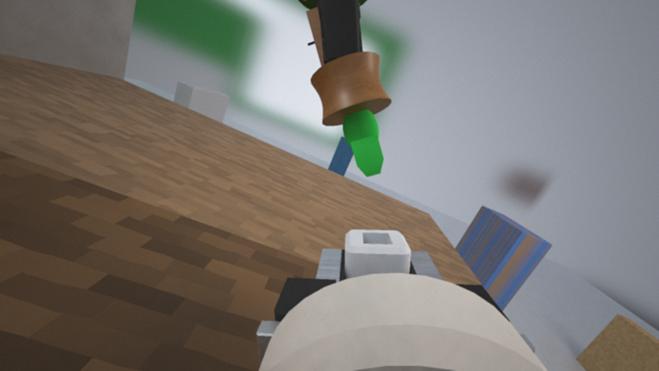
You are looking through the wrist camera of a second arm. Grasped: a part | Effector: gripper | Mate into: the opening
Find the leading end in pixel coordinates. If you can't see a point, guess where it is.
(373,175)
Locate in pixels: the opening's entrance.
(376,237)
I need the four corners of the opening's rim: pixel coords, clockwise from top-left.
(362,231), (388,232), (392,244), (363,243)
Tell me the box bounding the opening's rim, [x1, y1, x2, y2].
[362, 231, 392, 244]
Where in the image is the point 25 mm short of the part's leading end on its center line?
(360,128)
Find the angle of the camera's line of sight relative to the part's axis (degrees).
89
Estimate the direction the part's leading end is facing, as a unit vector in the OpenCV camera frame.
[0.27, 0.96, 0.03]
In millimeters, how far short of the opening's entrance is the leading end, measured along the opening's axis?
31 mm
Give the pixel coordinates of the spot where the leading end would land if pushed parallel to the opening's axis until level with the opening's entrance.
(371,231)
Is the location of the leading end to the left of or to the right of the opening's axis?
Left
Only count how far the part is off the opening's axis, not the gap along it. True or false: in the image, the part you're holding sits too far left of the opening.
True
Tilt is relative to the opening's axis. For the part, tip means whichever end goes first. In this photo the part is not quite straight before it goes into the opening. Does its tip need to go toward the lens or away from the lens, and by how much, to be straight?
Away from the lens, 8°
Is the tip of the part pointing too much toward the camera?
Yes
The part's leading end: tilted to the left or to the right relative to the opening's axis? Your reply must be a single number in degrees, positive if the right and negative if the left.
+17
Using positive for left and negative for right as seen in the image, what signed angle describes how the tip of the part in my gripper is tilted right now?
-17°
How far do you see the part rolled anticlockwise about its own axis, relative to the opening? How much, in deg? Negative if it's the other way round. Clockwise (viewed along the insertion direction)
-1
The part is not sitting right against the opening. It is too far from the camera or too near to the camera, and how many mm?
Too far from the camera, by 7 mm.
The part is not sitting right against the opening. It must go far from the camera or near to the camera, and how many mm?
Near to the camera, by 7 mm.
